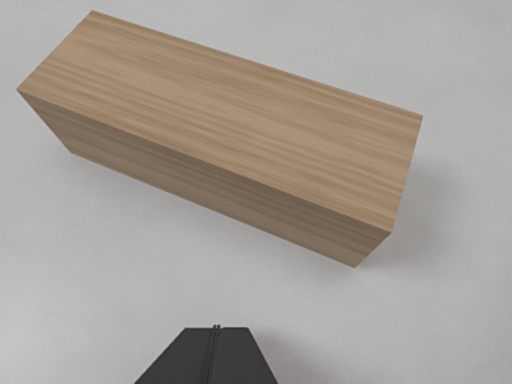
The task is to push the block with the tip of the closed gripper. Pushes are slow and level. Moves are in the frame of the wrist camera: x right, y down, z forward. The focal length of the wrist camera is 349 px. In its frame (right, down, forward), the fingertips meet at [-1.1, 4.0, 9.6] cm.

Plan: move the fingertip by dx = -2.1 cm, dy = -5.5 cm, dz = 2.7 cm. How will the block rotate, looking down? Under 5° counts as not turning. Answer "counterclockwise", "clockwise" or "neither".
clockwise

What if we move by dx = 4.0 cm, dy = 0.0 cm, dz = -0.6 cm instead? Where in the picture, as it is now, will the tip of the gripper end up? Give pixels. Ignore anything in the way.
[370, 347]

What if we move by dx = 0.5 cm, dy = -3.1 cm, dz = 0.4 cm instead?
[236, 225]
